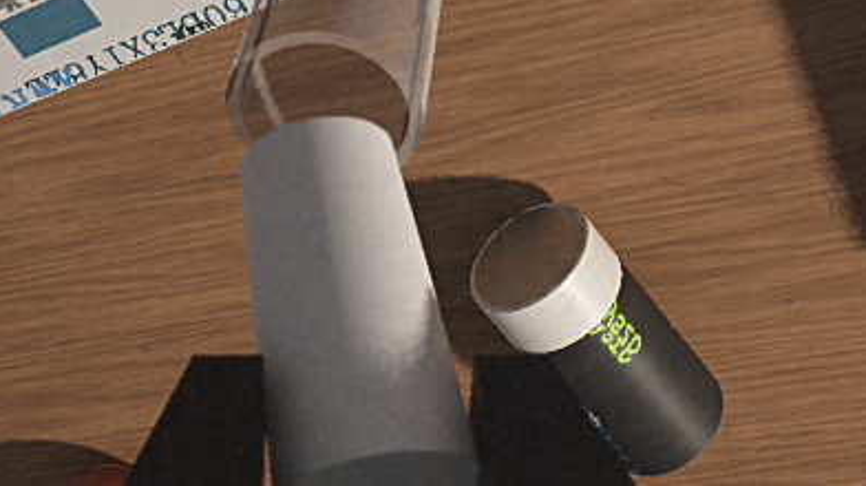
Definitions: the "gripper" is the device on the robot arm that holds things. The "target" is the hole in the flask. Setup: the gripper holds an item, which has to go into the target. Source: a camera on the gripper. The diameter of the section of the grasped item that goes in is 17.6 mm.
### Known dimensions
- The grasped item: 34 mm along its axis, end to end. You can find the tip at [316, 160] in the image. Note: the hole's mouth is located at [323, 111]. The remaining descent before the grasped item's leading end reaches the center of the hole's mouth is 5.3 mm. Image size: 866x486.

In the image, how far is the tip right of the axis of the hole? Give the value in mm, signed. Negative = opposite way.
0.4

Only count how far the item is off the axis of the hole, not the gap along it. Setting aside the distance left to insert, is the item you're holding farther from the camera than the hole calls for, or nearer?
Farther

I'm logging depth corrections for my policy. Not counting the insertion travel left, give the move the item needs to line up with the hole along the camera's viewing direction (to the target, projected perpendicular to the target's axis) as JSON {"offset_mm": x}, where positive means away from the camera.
{"offset_mm": -2.0}

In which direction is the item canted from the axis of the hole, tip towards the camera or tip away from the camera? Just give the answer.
towards

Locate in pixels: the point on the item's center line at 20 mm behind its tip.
[350, 342]

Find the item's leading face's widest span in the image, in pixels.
155

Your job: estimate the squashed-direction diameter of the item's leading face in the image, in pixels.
80

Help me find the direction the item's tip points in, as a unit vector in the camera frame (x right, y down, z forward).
[-0.15, -0.74, 0.66]

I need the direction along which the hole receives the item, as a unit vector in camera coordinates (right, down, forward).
[0.17, -0.52, 0.84]

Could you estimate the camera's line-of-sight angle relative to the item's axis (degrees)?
59

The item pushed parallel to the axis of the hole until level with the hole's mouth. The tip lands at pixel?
[323, 126]
